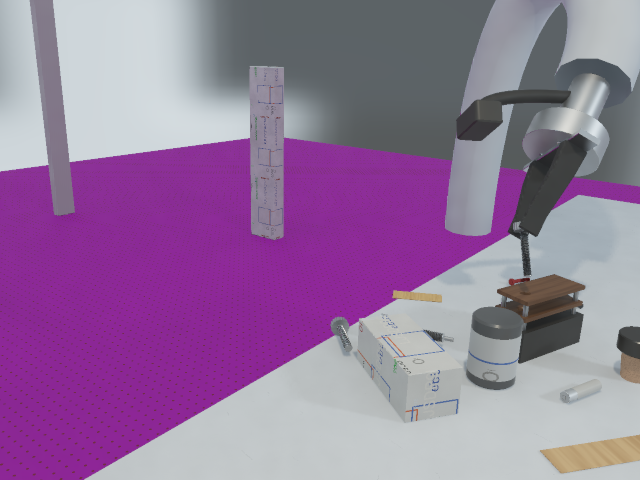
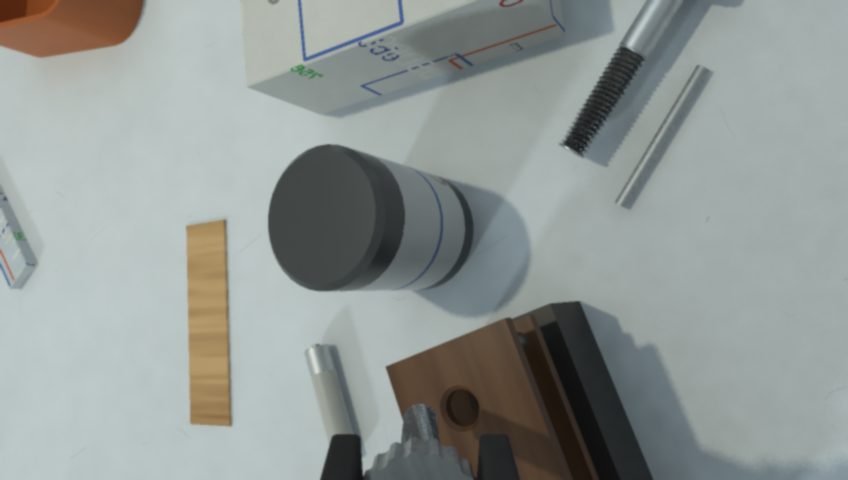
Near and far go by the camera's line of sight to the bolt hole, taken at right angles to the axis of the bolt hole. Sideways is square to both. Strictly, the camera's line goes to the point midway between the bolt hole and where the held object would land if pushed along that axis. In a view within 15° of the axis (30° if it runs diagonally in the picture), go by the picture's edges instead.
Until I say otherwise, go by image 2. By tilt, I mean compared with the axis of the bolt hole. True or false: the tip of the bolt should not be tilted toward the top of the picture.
True

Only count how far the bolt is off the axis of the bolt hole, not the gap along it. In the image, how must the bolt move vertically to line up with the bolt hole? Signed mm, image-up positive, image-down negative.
-1 mm

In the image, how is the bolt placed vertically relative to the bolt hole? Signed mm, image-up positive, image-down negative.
+1 mm

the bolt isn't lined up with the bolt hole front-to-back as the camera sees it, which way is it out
back, away from the camera

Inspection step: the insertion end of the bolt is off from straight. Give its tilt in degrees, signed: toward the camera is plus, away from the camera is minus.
-26°
